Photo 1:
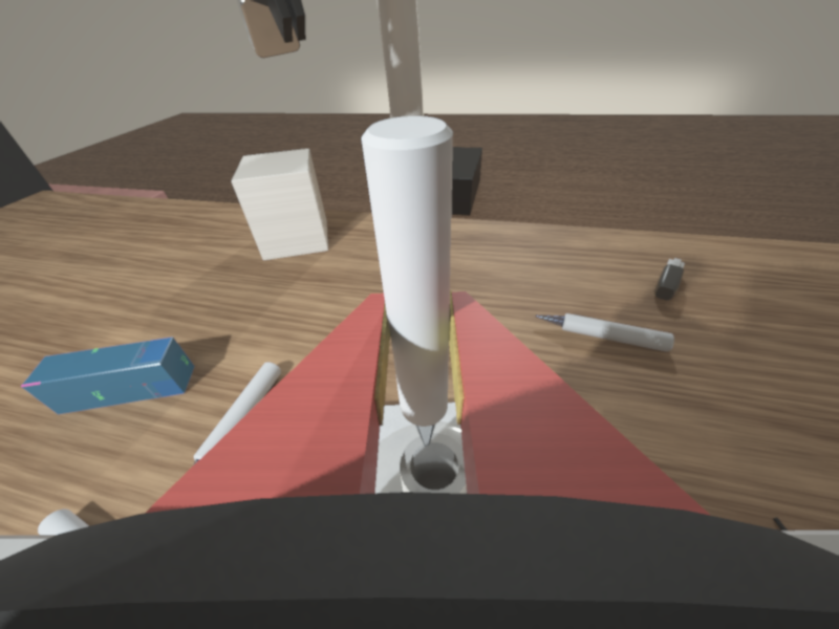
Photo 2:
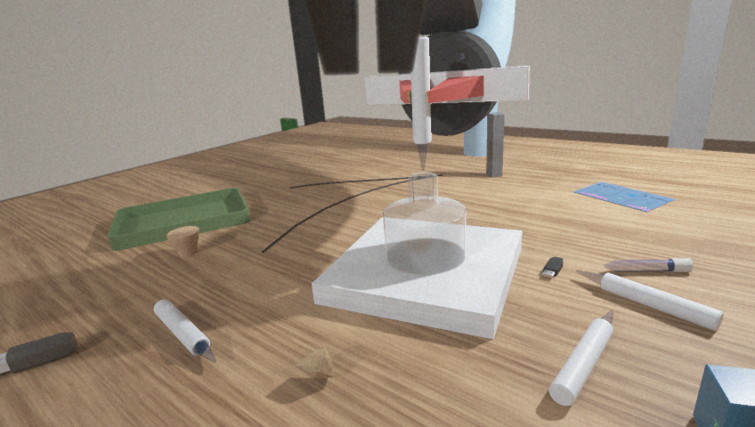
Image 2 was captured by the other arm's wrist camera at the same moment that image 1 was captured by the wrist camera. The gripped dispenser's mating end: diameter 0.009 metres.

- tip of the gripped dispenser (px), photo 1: [426, 443]
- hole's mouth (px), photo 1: [434, 464]
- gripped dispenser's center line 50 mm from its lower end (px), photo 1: [419, 334]
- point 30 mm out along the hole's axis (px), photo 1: [432, 413]
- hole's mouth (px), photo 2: [422, 176]
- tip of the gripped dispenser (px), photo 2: [423, 170]
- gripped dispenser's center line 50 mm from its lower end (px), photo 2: [421, 101]
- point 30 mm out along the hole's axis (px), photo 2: [421, 137]
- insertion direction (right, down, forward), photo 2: [0.07, 0.93, 0.37]
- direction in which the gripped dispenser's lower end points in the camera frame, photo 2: [0.07, 0.93, 0.36]
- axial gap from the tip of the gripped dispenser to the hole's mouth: 6 mm
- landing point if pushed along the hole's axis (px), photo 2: [423, 178]
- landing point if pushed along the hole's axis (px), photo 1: [427, 452]

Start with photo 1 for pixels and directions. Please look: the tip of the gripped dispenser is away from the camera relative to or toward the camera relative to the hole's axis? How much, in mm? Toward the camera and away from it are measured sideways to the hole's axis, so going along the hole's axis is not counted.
away, 4 mm

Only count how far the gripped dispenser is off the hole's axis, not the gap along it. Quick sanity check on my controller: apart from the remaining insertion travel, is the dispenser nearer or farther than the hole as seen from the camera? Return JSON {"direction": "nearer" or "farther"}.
{"direction": "farther"}

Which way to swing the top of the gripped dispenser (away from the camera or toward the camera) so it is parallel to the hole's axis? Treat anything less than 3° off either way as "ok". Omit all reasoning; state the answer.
ok

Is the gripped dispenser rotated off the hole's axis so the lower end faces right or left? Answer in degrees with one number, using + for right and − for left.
0.1

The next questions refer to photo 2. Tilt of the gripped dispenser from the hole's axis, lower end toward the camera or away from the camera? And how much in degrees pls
toward, 0.5°

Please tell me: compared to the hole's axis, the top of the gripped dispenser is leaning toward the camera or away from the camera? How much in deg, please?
away, 0.5°

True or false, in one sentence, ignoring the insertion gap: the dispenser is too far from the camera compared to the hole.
False, it is not too far from the camera.

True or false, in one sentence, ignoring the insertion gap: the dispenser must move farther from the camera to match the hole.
True, it must move farther from the camera.
